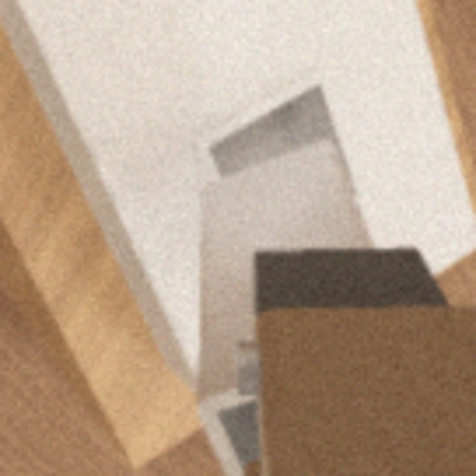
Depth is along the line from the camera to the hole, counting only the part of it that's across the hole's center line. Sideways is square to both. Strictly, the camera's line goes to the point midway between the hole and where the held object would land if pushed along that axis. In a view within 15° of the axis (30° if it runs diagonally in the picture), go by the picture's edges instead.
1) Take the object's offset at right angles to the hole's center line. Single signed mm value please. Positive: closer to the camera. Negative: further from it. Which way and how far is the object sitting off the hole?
7.5
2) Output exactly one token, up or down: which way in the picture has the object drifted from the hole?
down
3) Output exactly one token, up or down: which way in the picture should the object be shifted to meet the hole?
up
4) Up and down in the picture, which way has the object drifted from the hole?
Down
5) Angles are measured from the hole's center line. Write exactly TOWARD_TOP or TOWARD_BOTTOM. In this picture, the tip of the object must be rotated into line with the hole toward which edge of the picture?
TOWARD_BOTTOM
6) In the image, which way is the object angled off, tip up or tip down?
Tip up
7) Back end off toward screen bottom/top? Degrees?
Toward screen bottom, 15°
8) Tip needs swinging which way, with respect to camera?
Toward the camera.
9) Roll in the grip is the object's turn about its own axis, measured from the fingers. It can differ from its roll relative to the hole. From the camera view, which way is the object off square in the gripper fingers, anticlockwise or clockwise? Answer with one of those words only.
anticlockwise
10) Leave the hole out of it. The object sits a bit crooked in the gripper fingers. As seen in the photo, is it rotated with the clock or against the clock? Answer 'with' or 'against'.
against
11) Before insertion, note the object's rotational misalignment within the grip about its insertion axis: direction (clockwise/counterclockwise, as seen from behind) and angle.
Counterclockwise, 21°
